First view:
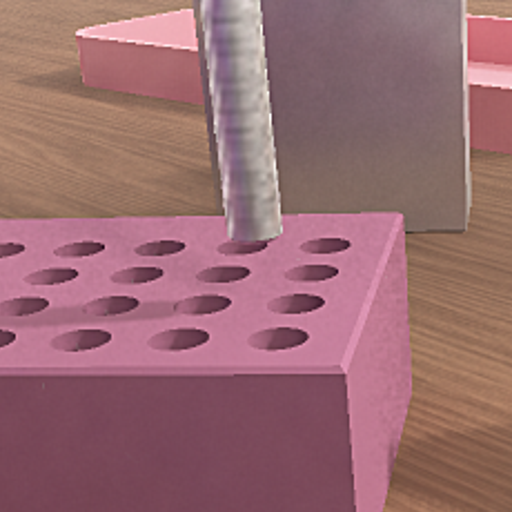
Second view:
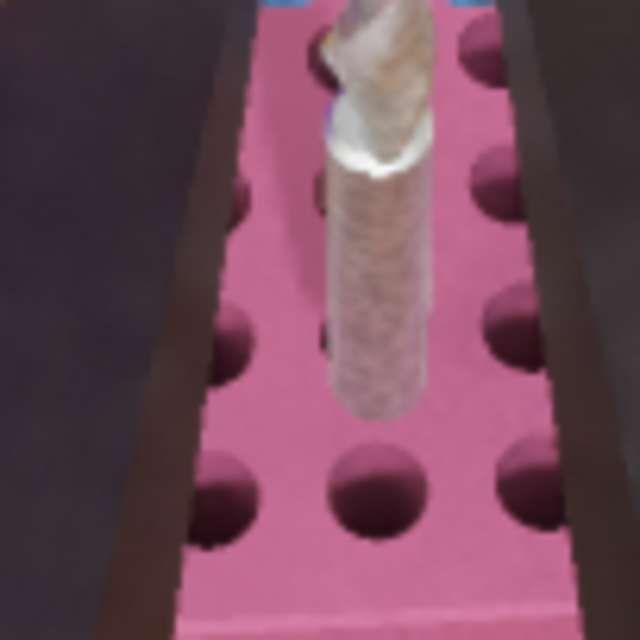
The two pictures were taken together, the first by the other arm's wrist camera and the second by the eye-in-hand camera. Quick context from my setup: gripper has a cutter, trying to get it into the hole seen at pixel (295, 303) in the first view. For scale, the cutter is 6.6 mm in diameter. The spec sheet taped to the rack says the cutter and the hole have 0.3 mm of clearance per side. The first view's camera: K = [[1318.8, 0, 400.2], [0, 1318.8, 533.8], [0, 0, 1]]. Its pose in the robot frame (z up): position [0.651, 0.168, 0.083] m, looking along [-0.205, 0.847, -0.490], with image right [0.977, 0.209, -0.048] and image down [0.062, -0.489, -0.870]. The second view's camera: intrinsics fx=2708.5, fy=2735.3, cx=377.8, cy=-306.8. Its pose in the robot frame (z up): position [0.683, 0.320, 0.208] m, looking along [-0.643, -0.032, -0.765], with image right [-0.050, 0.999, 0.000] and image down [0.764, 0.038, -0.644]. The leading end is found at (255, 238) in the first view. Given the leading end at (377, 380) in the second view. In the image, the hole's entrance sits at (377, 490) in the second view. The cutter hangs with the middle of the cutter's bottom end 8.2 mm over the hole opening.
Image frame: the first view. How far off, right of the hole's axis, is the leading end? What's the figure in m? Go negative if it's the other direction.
-0.0040
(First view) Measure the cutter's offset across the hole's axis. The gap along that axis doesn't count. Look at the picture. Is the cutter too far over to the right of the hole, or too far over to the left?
left
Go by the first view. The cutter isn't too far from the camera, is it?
Yes, it is.
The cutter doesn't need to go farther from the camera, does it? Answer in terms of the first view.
No, it doesn't.
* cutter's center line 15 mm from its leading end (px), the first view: (241, 110)
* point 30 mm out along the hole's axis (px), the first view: (272, 46)
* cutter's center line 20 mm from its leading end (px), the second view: (377, 233)
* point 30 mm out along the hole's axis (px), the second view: (377, 281)
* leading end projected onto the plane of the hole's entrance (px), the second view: (378, 433)
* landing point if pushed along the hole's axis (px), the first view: (262, 303)
